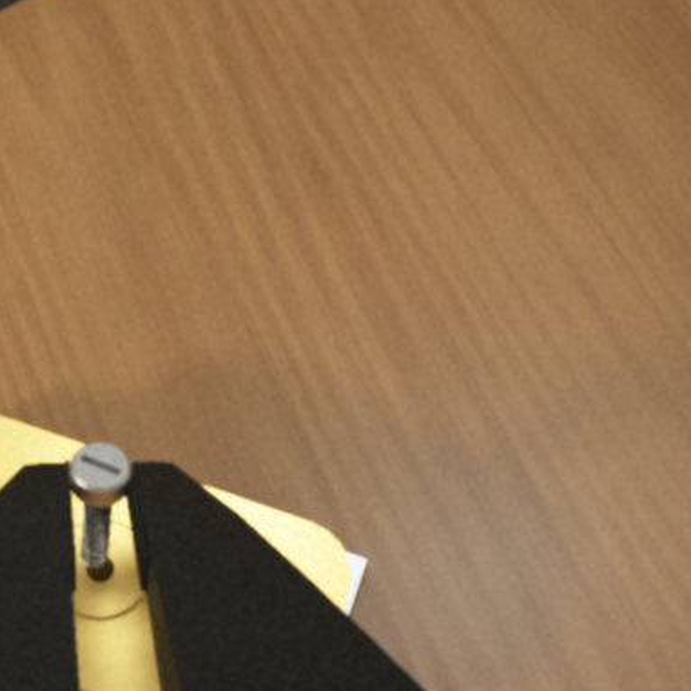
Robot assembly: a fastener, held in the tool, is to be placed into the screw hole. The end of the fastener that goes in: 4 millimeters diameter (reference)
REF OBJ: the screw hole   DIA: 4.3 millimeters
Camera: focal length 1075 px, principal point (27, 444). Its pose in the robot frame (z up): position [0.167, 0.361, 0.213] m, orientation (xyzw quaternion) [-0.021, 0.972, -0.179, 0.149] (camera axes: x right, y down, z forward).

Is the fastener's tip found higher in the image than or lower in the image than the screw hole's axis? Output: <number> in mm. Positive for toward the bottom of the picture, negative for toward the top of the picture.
0.0
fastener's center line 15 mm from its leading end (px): (98, 497)
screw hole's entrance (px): (99, 568)

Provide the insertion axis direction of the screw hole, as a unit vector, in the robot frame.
[0.13, -0.04, -0.99]
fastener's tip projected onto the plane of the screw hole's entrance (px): (99, 568)

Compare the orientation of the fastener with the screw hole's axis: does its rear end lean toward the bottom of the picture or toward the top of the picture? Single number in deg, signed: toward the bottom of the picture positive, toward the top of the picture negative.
-17
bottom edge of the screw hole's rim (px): (100, 582)
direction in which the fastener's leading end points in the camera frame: [0.01, 0.59, 0.81]

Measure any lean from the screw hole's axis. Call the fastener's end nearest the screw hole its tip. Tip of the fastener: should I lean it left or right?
Right.
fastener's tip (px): (94, 555)

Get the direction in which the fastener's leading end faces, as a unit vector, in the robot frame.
[0.23, 0.27, -0.93]
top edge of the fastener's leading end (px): (93, 543)
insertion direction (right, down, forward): [0.16, 0.31, 0.94]
